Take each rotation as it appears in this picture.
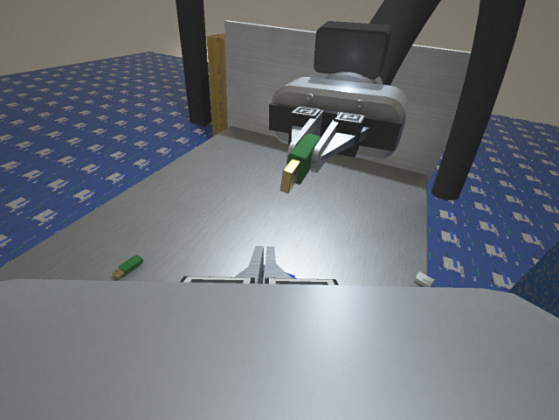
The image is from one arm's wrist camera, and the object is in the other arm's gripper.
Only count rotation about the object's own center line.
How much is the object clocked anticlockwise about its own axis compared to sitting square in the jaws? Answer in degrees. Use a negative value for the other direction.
-6.7
